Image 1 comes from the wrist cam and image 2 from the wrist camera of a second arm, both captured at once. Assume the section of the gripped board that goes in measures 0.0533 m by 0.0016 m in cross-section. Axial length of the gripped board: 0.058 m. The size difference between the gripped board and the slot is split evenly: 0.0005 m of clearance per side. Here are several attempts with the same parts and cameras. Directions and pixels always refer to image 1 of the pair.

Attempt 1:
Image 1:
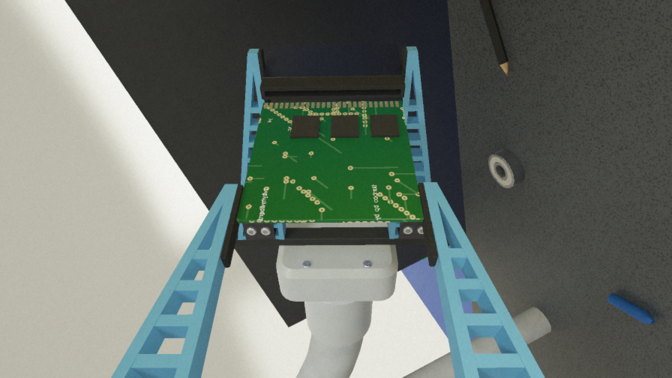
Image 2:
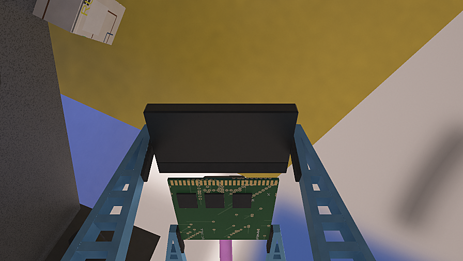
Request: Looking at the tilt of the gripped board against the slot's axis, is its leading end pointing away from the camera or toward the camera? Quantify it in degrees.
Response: 0°
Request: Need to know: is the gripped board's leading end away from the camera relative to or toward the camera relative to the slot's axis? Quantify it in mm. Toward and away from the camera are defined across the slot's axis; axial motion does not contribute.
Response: 0.0 mm
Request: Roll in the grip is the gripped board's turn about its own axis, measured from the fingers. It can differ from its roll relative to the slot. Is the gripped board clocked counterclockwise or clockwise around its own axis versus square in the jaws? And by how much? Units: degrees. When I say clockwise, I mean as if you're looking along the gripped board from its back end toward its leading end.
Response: 0°
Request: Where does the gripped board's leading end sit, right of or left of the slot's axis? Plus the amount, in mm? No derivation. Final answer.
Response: 0.0 mm
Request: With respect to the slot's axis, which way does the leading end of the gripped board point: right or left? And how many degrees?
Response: 0°
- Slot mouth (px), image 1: (332, 93)

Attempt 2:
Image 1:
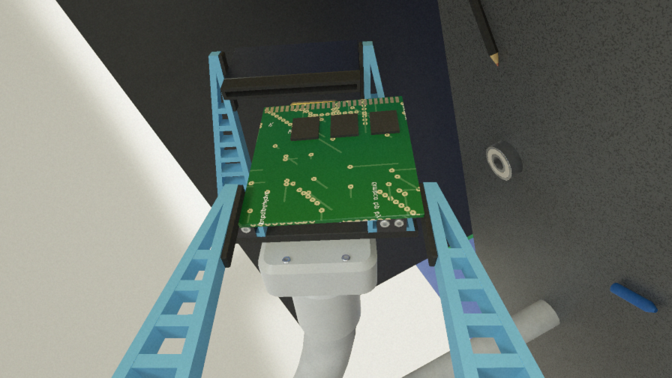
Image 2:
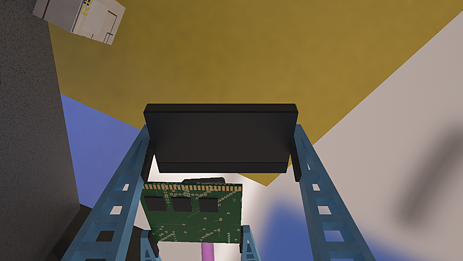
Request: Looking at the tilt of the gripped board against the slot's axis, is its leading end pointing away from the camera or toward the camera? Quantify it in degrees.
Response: 0°
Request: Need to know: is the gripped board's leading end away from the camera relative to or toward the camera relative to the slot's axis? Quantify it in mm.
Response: Toward, 3.8 mm
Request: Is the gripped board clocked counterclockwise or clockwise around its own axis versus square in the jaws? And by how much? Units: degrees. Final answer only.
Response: Counterclockwise, 5°
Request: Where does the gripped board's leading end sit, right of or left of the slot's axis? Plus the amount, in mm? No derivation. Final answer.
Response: Right, 16.9 mm
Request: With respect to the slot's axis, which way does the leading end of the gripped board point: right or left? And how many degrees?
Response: 0°
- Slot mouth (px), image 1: (290, 90)

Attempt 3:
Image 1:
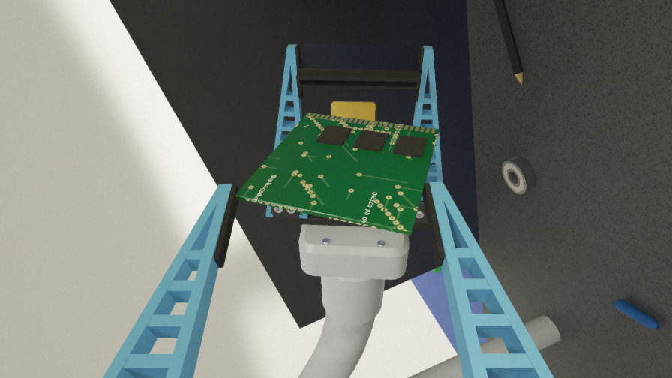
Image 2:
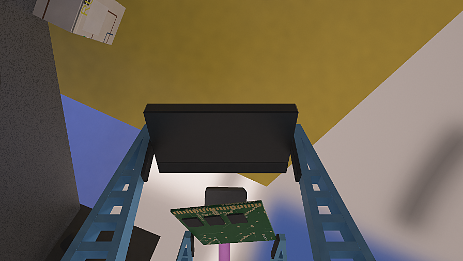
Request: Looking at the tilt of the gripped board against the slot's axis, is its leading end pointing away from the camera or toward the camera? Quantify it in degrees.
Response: Away, 8°
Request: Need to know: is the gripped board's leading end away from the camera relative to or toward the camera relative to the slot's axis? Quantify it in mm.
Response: Toward, 3.6 mm
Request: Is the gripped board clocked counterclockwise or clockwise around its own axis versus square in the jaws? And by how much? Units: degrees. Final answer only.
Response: Counterclockwise, 1°
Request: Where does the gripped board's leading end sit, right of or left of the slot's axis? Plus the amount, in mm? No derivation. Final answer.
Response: Right, 5.8 mm
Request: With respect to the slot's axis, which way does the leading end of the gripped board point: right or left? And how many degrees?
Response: Right, 15°
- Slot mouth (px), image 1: (357, 83)

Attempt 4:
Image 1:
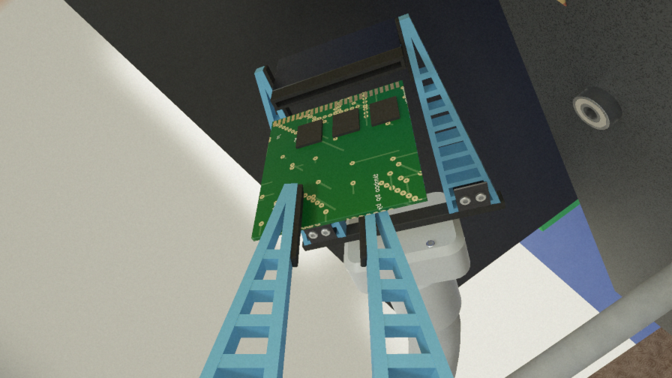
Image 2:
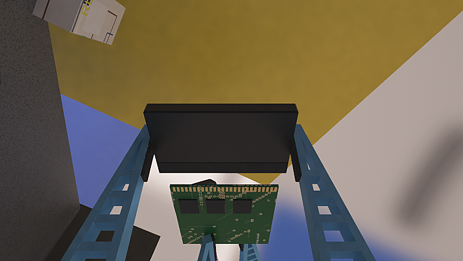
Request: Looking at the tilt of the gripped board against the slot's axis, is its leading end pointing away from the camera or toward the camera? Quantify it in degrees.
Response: 0°
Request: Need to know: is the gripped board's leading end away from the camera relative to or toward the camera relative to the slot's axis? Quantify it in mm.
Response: Away, 0.2 mm
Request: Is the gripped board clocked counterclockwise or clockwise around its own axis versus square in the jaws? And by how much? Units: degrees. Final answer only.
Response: Counterclockwise, 20°
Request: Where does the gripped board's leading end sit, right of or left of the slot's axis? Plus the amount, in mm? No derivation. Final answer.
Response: Left, 0.3 mm
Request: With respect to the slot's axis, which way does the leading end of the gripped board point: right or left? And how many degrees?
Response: 0°
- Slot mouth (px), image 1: (335, 85)

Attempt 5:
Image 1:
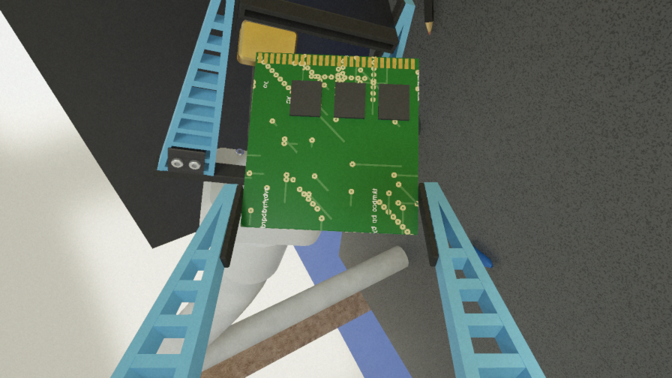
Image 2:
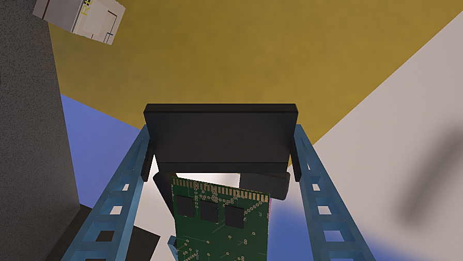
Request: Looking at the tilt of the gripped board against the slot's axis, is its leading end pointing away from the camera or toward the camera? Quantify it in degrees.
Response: Toward, 20°
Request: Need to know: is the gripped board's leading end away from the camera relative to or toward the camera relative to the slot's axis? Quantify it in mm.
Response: Toward, 0.9 mm
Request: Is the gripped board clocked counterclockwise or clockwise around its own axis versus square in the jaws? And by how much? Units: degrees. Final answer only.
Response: Clockwise, 1°
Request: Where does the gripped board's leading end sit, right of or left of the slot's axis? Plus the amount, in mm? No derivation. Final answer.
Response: Right, 3.8 mm
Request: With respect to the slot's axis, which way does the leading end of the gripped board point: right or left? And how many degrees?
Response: Right, 9°
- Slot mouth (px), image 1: (323, 31)
